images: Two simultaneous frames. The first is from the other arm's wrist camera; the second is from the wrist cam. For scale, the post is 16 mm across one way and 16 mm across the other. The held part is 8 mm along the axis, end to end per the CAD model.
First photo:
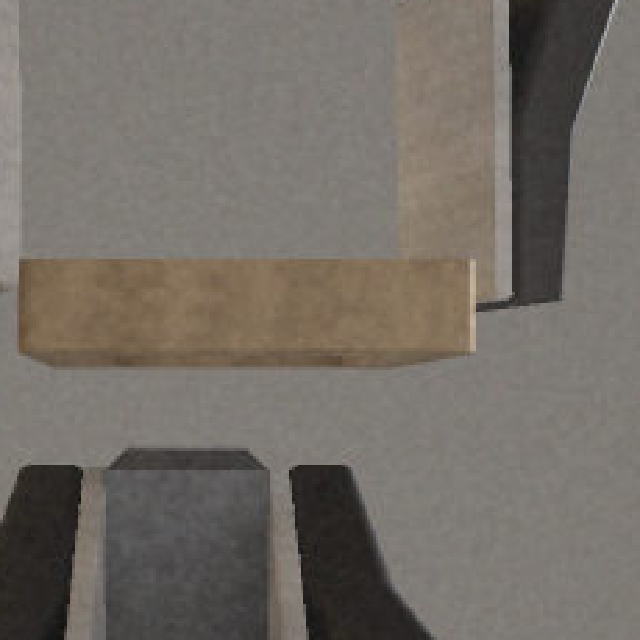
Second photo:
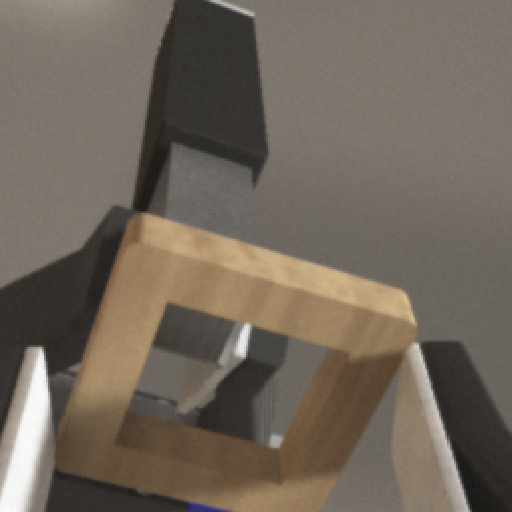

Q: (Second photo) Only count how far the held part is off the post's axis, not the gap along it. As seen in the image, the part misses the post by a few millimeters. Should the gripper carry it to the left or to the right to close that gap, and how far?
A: To the left, 5.1 mm
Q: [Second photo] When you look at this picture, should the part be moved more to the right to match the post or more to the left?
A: left
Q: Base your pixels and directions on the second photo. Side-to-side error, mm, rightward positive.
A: 5.1 mm
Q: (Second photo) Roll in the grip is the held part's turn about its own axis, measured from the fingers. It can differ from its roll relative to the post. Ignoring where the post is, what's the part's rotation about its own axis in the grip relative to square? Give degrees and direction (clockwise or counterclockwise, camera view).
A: 20° clockwise
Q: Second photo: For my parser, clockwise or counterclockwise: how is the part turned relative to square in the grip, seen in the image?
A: clockwise
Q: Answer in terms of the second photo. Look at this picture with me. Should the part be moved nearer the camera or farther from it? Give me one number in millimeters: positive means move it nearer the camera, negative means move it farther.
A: +1.3 mm
